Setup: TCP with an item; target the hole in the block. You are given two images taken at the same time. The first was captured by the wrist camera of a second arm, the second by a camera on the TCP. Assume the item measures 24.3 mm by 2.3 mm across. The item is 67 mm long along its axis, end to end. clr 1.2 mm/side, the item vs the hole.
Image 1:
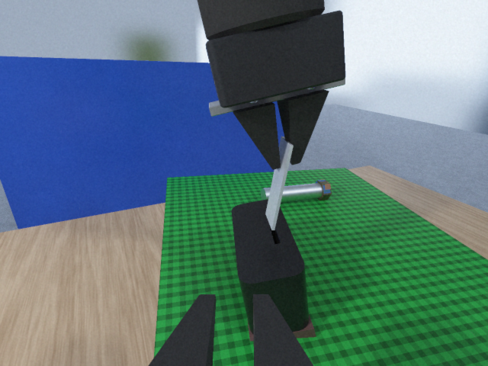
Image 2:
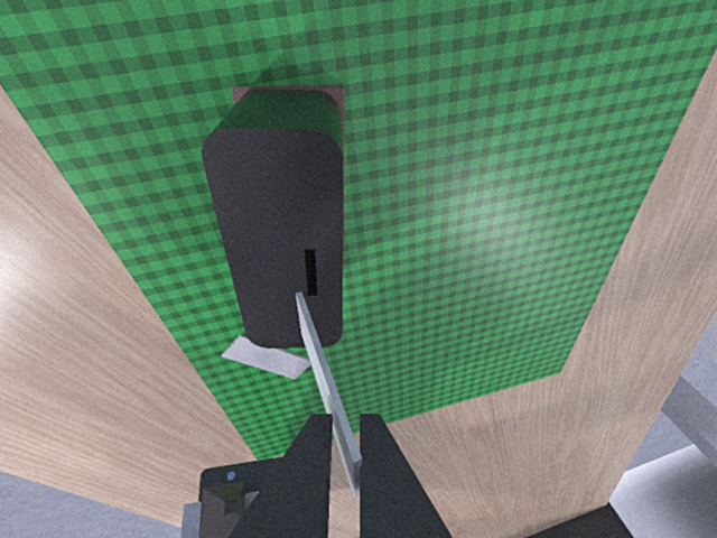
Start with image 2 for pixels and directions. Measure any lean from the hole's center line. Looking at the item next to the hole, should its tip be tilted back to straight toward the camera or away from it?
Its tip should be tilted back toward the camera.
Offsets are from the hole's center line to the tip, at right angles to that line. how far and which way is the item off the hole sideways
2.5 mm left
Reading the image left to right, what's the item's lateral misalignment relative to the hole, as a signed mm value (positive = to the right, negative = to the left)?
-2.5 mm
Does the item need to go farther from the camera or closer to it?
Closer to the camera, by 7.2 mm.
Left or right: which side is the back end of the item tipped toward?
Right
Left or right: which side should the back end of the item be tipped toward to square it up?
Left
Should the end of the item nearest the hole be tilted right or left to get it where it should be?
right
